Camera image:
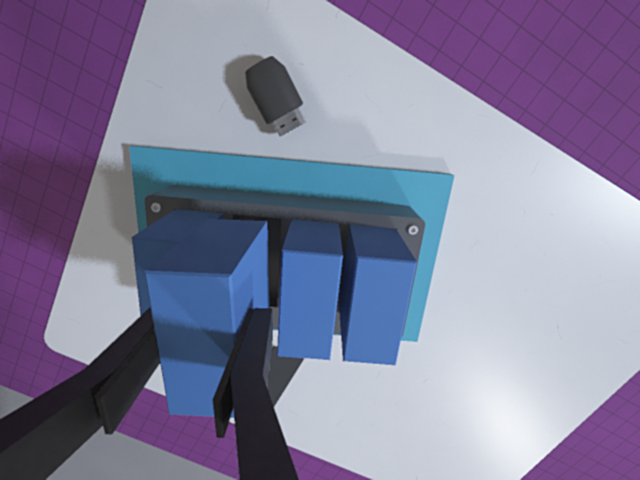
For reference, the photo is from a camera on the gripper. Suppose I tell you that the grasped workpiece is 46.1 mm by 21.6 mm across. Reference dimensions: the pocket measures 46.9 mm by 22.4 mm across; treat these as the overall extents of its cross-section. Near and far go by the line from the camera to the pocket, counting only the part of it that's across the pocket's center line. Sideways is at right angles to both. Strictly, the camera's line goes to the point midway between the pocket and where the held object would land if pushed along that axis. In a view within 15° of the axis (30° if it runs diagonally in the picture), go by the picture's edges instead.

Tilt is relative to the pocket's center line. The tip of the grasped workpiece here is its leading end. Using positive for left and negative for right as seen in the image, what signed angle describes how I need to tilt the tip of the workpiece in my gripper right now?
2°
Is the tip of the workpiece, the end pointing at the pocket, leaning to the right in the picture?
Yes
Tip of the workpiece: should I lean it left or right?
Left.
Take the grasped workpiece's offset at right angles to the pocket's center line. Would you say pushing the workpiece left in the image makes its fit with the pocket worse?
Yes
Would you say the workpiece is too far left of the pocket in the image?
Yes
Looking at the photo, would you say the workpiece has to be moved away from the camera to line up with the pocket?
Yes
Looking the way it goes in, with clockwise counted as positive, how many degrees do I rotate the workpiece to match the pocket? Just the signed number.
+3
